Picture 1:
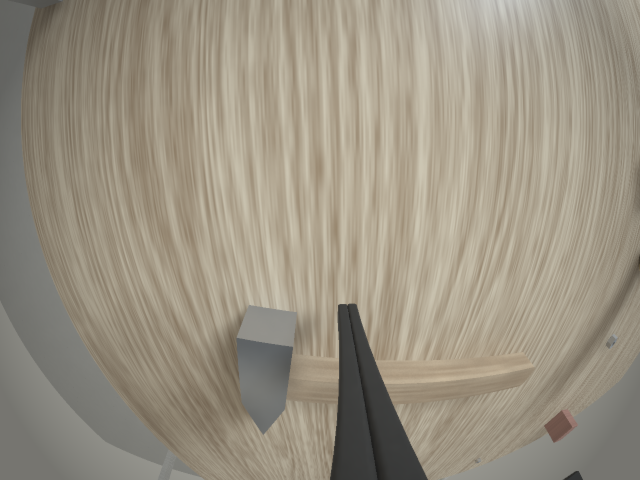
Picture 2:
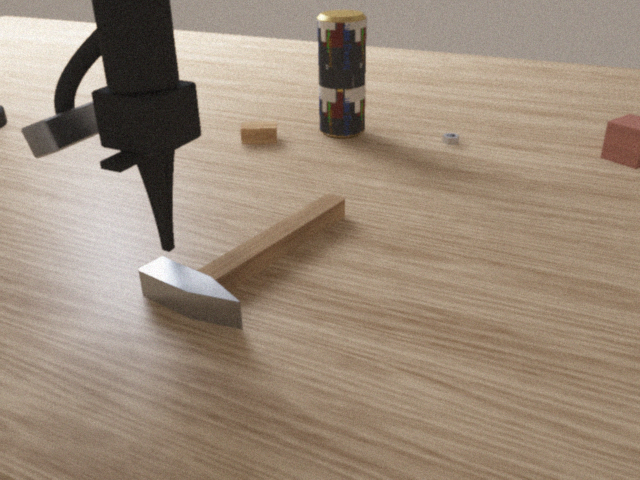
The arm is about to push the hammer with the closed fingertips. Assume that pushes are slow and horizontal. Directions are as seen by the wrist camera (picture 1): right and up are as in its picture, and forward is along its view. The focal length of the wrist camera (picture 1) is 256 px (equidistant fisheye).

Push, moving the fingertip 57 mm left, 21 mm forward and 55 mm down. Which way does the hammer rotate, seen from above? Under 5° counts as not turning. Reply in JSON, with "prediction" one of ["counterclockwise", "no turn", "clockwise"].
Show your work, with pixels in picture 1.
The push goes from [346, 310] to [231, 392].
In picture 1, it goes mostly left.
The center of mass is at [287, 377]. Projected to the push's height, it's at [287, 383].
The push's line passes above the center of mass.
Pushing left, above the center of mass, turns it counterclockwise.
Answer: {"prediction": "counterclockwise"}

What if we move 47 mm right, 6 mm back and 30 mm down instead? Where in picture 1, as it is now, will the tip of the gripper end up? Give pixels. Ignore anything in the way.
[454, 373]
